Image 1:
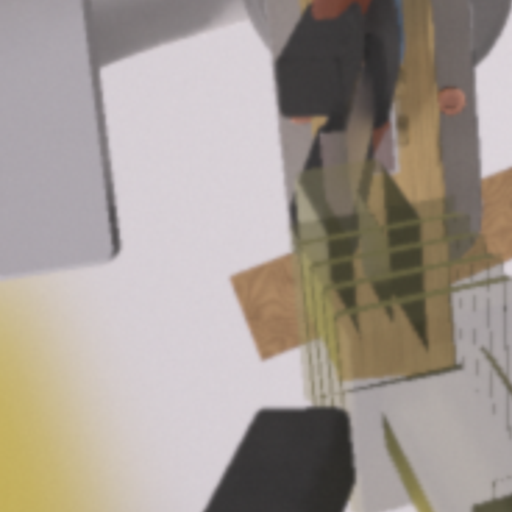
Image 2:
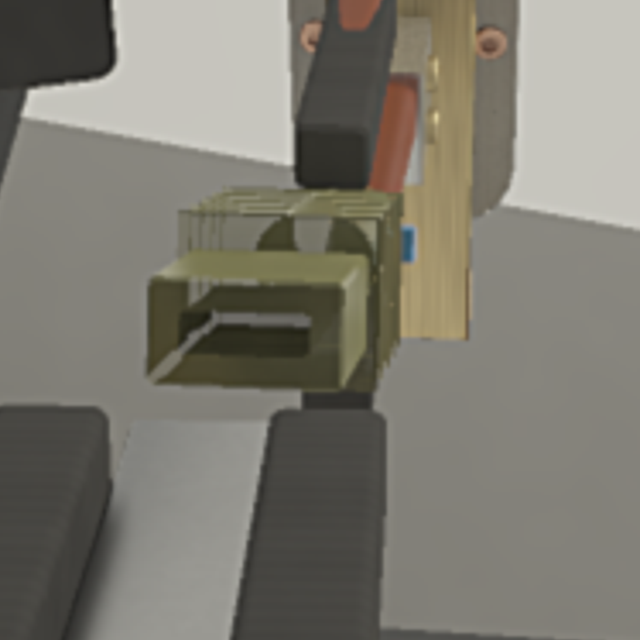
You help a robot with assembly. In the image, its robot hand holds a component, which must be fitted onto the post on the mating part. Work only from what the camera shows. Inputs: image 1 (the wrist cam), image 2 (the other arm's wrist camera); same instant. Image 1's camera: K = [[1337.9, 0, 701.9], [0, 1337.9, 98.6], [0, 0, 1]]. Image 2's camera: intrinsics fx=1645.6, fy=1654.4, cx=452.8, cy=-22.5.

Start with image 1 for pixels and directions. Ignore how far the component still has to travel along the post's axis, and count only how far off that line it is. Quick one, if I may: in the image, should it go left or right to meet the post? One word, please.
left

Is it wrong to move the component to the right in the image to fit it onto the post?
Yes

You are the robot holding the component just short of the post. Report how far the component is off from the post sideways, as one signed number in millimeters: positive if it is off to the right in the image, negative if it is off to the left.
+2.1 mm

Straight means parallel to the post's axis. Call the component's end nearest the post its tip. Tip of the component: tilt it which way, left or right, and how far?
18° to the right

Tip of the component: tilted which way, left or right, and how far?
18° to the left

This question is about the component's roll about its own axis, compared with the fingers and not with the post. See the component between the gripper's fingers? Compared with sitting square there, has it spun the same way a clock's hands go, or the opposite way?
It has spun the same way as a clock's hands, by 2°.
